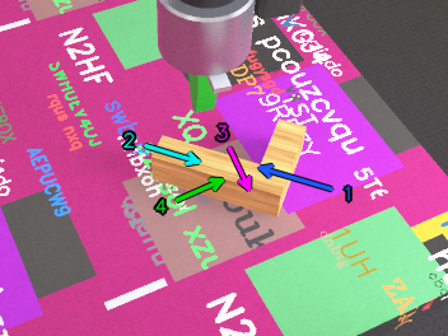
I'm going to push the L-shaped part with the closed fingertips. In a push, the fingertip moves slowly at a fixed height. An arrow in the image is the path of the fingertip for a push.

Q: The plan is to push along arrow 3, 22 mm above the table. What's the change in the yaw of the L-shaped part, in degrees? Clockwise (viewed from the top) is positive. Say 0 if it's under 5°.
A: -32
